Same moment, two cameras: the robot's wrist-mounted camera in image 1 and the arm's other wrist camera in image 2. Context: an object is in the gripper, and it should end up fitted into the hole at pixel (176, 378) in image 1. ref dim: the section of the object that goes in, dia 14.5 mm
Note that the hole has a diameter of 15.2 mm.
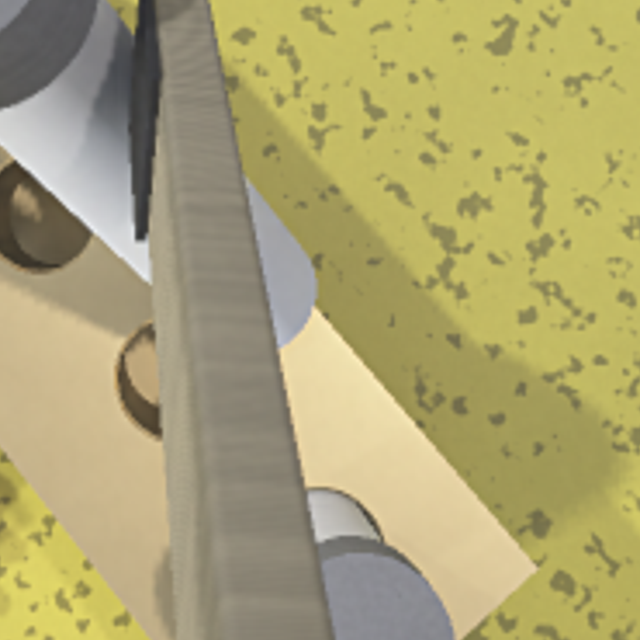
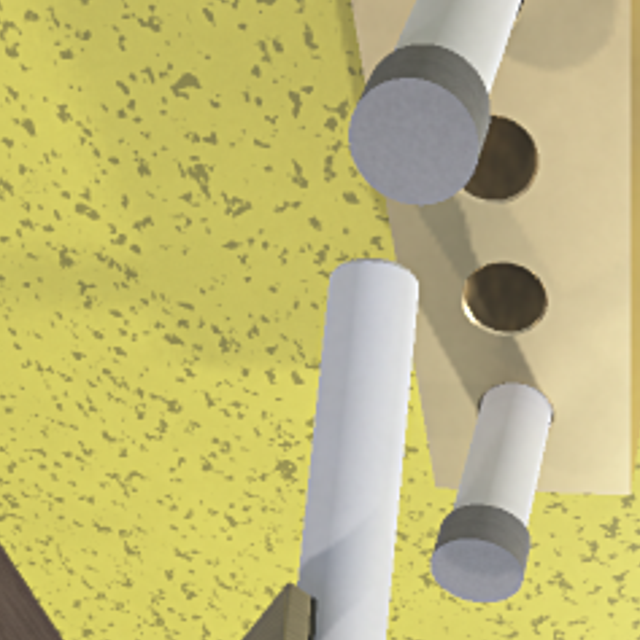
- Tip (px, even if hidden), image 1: (255, 293)
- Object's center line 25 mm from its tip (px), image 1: (183, 214)
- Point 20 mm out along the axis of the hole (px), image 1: (177, 394)
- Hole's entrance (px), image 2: (490, 161)
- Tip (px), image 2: (374, 278)
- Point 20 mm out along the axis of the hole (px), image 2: (468, 229)
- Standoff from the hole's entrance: 28.0 mm
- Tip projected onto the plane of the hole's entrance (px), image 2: (411, 182)
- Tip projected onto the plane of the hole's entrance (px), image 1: (243, 285)
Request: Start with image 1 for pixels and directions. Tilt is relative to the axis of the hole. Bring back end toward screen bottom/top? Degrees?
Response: Toward screen bottom, 20°
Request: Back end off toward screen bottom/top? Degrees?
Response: Toward screen top, 20°
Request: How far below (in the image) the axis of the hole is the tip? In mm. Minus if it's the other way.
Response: -11.6
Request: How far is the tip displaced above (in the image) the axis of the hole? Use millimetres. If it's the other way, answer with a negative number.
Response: 11.6
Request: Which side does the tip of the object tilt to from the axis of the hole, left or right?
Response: Right
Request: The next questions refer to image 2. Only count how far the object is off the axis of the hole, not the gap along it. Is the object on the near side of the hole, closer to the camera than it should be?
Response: No
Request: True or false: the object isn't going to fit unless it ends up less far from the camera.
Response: True
